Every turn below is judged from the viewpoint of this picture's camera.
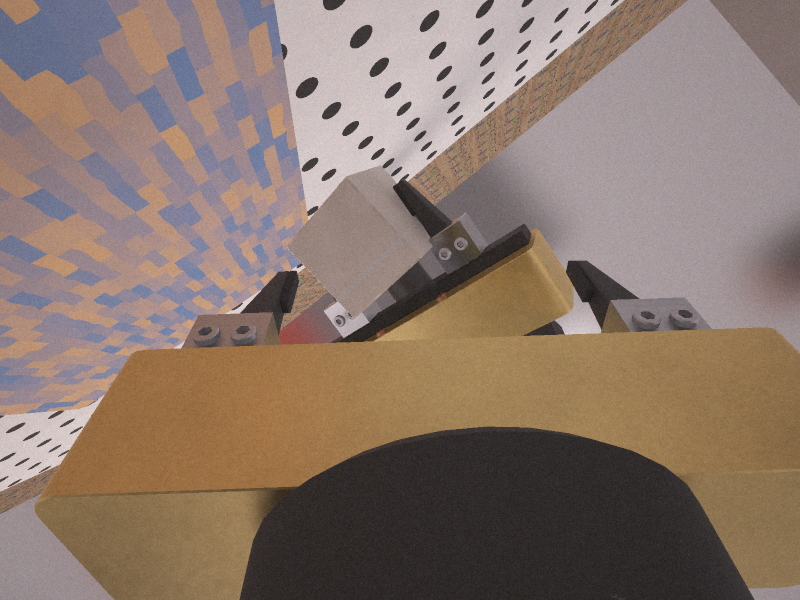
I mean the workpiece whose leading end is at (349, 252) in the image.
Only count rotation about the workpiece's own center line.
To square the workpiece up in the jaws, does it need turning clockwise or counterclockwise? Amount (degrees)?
clockwise, 8.7°

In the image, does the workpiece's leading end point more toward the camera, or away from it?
toward

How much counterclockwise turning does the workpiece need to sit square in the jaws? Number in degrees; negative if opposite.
-8.7
